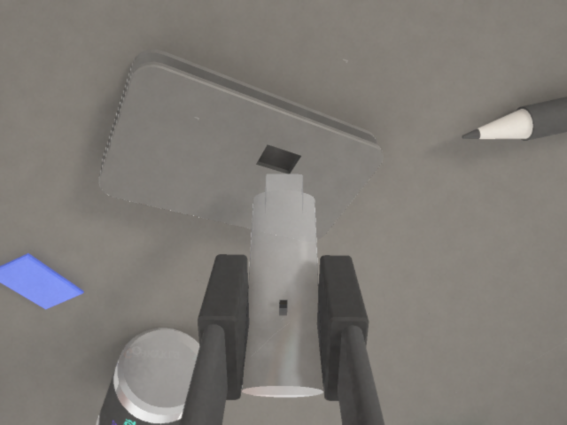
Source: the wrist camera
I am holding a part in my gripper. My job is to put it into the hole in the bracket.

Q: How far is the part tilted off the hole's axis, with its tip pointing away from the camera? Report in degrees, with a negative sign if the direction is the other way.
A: -6
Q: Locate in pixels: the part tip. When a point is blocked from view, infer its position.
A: (284, 181)
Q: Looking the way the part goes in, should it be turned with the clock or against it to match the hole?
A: With it
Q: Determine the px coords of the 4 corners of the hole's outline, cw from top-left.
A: (267, 144), (301, 155), (289, 174), (255, 164)
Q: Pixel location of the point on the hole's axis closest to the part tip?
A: (284, 180)
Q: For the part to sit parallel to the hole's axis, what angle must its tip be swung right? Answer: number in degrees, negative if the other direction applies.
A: -12
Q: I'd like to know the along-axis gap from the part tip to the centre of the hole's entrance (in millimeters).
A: 9.4 mm
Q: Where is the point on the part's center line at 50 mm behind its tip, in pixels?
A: (282, 354)
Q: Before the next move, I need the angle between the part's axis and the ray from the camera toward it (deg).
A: 49°
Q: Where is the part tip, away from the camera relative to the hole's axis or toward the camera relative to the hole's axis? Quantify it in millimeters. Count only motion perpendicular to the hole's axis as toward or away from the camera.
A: Away, 0.3 mm
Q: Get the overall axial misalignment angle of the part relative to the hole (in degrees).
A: 13°
